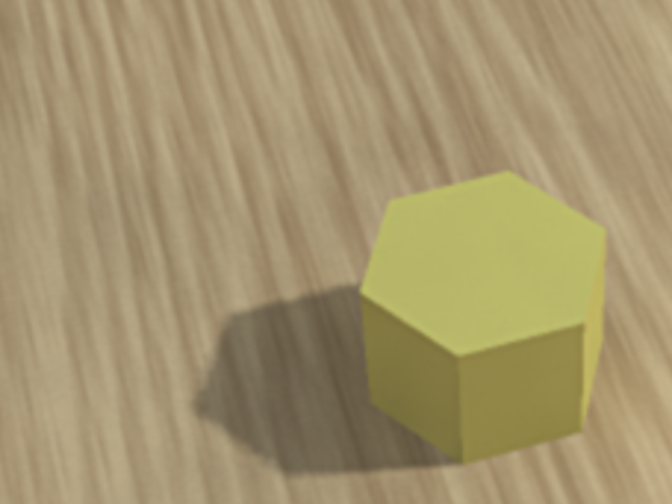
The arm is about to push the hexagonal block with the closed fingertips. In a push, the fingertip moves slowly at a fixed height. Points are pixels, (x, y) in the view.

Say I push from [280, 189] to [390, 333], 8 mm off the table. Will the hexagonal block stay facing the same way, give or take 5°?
No.
